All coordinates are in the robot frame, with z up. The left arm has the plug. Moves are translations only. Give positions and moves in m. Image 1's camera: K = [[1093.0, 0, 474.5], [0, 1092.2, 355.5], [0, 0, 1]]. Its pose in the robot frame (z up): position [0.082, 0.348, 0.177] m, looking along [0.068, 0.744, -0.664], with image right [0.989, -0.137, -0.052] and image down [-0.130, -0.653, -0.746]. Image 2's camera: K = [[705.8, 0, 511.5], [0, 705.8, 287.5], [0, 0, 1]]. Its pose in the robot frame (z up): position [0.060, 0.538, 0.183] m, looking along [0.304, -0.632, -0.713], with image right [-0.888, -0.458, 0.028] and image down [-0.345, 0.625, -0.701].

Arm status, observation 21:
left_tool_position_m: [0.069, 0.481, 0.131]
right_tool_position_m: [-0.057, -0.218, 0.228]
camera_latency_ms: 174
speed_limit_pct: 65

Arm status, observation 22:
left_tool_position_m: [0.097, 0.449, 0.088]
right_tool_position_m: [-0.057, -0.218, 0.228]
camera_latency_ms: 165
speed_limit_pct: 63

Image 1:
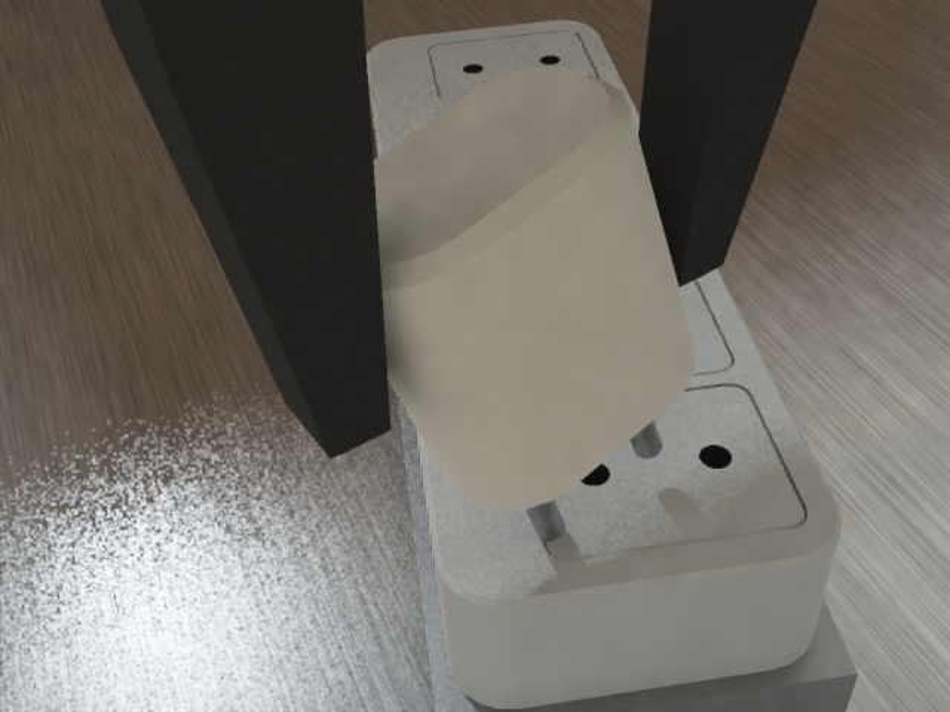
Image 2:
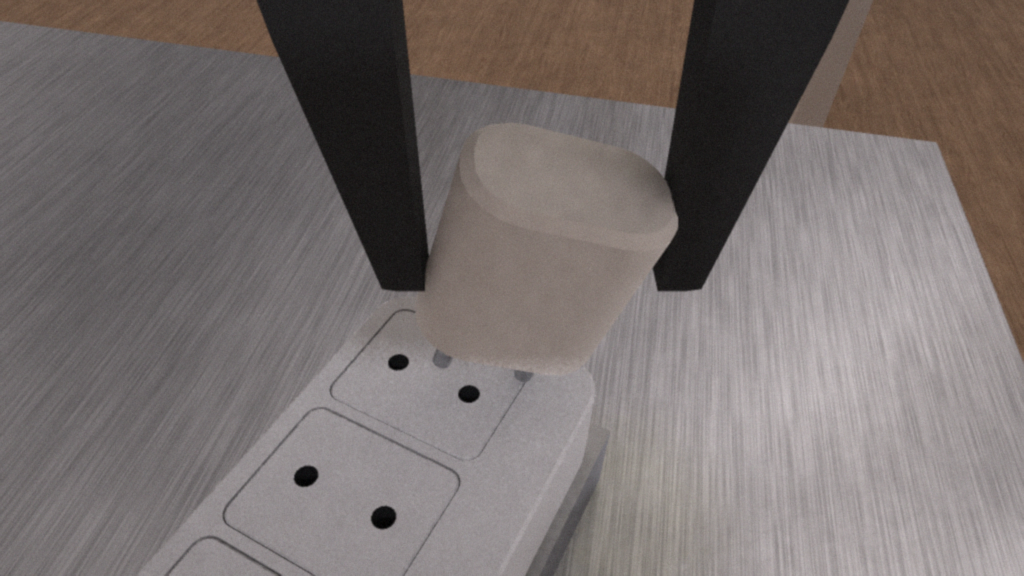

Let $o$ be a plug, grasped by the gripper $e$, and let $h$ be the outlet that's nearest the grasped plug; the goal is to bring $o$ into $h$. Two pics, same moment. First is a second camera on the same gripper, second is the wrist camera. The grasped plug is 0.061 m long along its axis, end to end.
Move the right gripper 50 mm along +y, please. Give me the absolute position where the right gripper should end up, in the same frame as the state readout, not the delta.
[-0.057, -0.168, 0.228]
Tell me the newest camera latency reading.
165 ms
